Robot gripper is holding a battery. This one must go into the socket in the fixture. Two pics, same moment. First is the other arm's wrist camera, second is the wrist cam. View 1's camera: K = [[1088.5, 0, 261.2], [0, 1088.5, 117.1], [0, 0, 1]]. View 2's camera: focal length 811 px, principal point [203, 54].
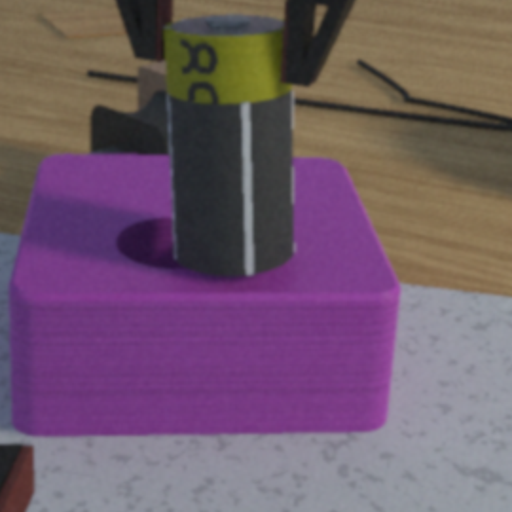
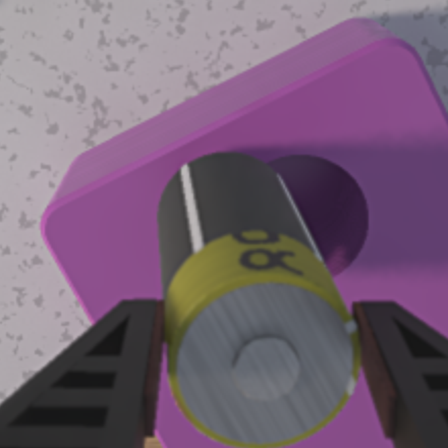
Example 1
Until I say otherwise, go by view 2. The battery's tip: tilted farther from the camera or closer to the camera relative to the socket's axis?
closer

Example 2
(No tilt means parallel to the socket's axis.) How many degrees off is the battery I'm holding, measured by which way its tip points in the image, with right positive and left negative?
-4.8°

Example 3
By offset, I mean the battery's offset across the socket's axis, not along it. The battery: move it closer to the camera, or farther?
Farther

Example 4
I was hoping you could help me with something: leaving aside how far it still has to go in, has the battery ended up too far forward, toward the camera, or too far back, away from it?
forward
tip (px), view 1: [234, 253]
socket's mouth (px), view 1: [176, 241]
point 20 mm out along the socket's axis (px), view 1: [179, 157]
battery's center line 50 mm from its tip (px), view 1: [227, 24]
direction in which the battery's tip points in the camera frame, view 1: [0.02, 0.96, 0.26]
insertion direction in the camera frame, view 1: [-0.05, 0.95, 0.32]
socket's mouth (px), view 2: [299, 221]
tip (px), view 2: [224, 215]
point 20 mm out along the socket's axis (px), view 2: [312, 265]
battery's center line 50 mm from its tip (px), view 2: [265, 365]
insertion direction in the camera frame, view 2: [0.01, -0.17, 0.99]
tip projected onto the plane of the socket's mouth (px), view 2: [224, 213]
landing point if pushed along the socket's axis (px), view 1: [234, 258]

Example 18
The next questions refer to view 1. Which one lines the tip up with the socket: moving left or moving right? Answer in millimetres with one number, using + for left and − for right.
+12.7
